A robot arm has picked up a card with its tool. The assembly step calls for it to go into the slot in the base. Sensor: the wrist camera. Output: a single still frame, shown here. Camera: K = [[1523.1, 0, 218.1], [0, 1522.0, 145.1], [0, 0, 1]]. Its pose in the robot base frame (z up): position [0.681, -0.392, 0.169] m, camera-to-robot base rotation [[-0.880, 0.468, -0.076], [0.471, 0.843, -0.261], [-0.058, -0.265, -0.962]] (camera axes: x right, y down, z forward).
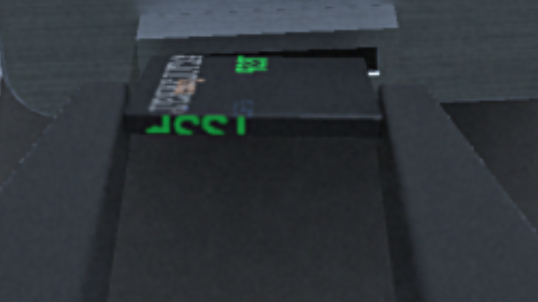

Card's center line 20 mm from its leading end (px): [254, 100]
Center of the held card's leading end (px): [257, 65]
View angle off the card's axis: 10.0°
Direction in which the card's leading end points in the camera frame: [0.04, -0.22, 0.97]
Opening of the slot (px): [268, 65]
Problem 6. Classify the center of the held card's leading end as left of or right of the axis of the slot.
Left
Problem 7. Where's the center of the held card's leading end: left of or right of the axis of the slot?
Left
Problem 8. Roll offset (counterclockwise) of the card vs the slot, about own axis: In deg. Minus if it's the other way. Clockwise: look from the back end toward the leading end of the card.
-3.3
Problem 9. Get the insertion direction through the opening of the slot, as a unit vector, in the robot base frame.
[-0.31, -0.61, -0.73]
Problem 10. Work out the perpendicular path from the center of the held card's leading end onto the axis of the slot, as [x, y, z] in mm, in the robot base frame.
[-0.7, 1.2, -0.7]
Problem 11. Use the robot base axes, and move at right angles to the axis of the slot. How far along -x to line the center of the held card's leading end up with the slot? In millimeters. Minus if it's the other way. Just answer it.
1
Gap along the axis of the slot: 2 mm
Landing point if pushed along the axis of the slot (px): [257, 57]
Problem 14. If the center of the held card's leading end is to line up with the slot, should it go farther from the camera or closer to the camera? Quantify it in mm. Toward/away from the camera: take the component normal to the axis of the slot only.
1 mm farther
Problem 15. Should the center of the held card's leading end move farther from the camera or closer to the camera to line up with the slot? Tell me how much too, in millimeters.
1 mm farther
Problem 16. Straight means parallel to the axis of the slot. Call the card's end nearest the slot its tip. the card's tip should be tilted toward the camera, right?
yes
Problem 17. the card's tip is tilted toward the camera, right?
no
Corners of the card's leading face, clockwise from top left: [151, 55], [363, 58], [363, 76], [151, 73]
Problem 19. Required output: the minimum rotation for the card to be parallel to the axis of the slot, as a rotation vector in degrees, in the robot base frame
[-13, 7, 0]
